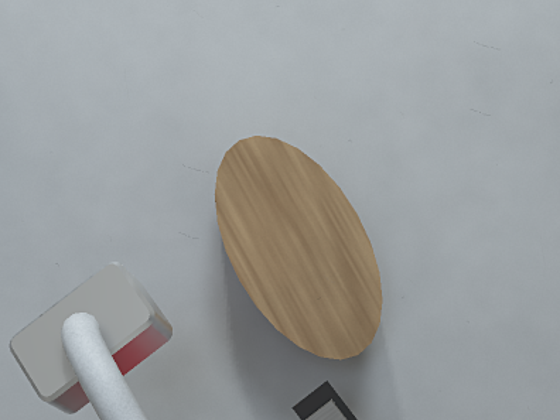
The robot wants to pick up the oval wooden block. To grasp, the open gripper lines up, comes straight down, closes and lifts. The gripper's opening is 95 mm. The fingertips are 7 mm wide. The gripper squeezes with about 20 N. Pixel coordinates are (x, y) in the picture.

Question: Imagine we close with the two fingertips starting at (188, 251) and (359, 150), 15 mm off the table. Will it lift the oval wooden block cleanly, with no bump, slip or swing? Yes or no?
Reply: Yes
